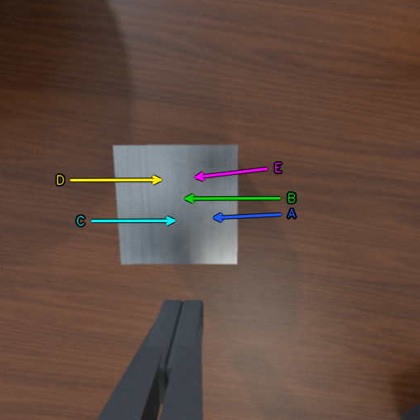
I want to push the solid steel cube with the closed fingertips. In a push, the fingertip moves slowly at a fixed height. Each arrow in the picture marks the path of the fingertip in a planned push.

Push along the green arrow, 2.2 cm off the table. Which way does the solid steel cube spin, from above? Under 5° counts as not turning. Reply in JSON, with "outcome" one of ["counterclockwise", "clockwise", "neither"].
{"outcome": "neither"}
